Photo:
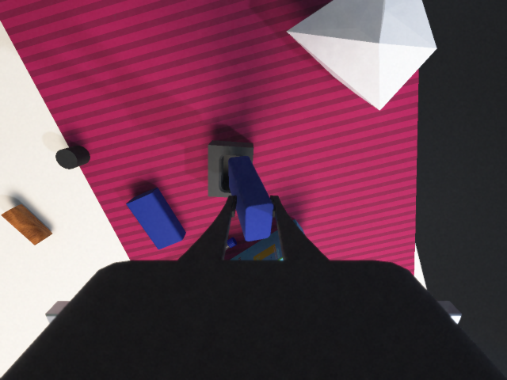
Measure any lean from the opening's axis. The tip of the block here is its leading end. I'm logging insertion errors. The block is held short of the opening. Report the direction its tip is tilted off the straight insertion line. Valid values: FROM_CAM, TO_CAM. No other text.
TO_CAM

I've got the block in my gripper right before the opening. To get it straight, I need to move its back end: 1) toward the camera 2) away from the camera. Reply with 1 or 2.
1

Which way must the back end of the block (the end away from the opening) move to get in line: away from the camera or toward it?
Toward it

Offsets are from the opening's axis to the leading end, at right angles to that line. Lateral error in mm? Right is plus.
6 mm

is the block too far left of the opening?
no

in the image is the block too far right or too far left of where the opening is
too far right

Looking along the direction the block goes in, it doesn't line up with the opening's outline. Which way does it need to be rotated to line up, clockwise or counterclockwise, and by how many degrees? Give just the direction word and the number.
clockwise 4

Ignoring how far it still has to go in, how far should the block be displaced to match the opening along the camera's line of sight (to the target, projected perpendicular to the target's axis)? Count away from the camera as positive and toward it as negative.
+8 mm

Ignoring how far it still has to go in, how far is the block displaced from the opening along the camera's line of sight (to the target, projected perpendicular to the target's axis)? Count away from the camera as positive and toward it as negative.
-8 mm

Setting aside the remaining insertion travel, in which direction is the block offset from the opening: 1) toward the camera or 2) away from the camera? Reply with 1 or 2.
1

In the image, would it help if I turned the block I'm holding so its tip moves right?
Yes

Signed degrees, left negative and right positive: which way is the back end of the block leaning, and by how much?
+16°
